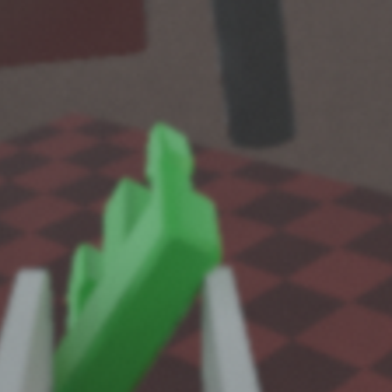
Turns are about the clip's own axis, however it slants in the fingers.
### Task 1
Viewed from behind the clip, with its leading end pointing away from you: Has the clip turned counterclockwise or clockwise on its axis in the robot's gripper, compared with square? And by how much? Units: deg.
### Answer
clockwise, 31°
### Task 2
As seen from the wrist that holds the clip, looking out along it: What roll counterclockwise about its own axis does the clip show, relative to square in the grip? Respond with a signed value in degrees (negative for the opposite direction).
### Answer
-31
